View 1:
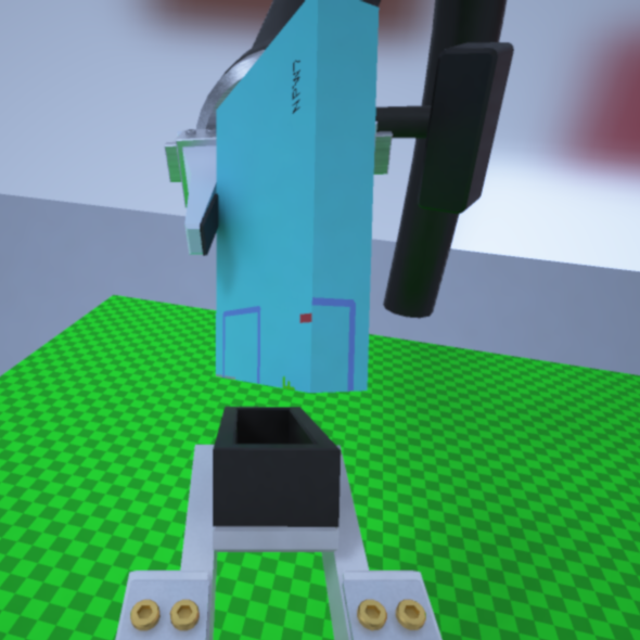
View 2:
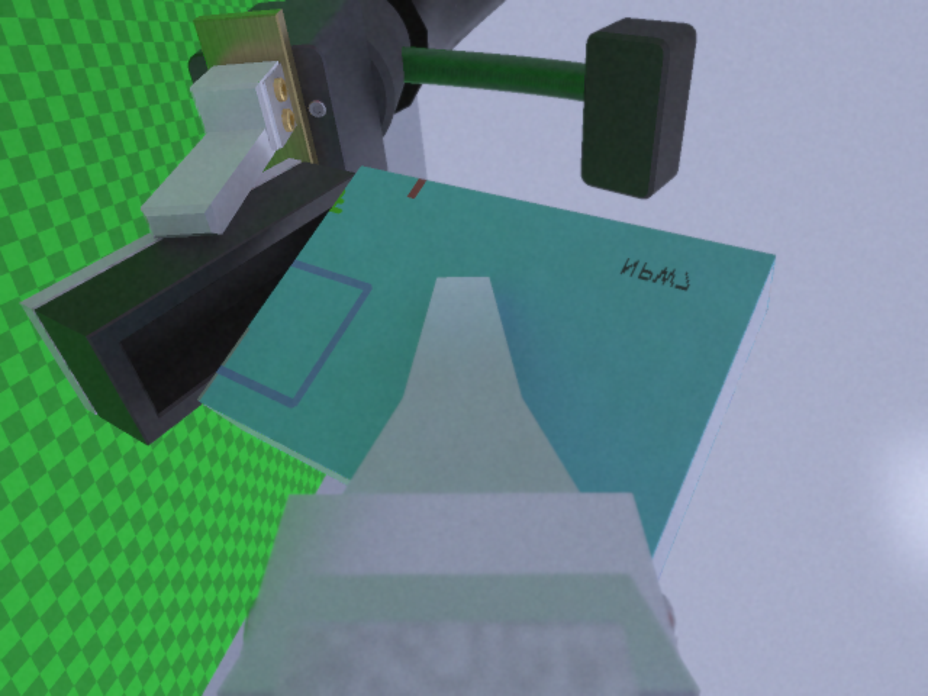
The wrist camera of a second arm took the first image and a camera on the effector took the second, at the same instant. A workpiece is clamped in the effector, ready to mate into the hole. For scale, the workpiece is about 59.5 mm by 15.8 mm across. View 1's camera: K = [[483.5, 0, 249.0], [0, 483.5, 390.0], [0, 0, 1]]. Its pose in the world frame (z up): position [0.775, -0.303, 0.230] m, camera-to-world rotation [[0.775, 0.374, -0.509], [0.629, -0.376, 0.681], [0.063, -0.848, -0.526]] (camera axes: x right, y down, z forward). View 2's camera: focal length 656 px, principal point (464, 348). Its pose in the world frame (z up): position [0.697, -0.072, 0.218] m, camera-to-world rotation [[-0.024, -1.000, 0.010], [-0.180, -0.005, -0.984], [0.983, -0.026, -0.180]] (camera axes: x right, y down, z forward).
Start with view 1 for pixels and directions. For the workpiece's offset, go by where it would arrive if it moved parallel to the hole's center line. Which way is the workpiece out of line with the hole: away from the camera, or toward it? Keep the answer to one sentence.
It is out of line toward the camera.
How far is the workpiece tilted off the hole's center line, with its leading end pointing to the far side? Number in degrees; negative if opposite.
0.0
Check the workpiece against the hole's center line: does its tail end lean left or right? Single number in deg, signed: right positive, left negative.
0.0
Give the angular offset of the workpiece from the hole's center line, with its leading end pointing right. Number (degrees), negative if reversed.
0.0
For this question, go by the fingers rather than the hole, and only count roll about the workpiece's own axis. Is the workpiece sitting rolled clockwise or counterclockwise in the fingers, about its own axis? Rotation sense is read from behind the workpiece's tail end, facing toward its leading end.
Counterclockwise
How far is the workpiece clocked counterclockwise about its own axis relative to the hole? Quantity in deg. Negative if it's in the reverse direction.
23.8
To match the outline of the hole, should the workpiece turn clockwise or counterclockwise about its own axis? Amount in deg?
23.8 deg clockwise
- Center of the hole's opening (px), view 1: (268, 422)
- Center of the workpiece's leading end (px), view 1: (278, 382)
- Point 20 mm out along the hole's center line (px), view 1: (268, 353)
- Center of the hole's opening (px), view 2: (262, 297)
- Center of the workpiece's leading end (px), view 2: (304, 295)
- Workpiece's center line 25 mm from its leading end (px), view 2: (396, 329)
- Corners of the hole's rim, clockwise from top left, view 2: (122, 343), (347, 199), (361, 264), (160, 414)
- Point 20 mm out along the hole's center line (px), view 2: (328, 322)
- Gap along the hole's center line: 12 mm
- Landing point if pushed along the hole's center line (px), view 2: (265, 282)
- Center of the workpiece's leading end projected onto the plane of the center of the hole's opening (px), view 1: (278, 423)
